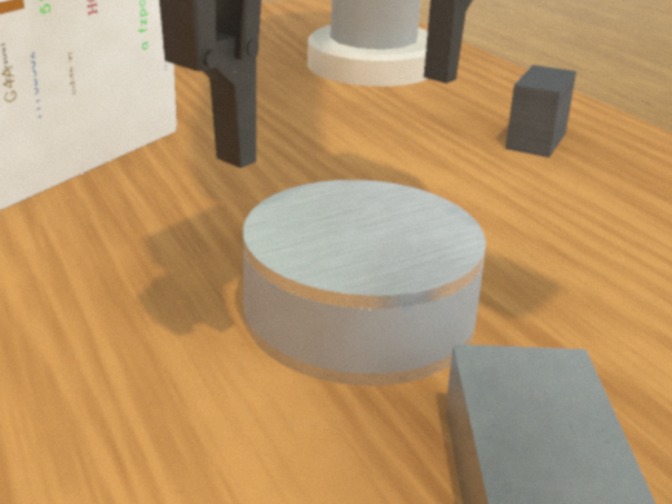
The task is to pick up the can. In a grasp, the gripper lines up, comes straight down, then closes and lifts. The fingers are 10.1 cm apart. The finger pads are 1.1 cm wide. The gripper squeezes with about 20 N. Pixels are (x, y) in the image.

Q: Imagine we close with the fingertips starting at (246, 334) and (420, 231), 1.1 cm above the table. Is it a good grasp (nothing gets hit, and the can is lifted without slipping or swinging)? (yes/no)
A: yes
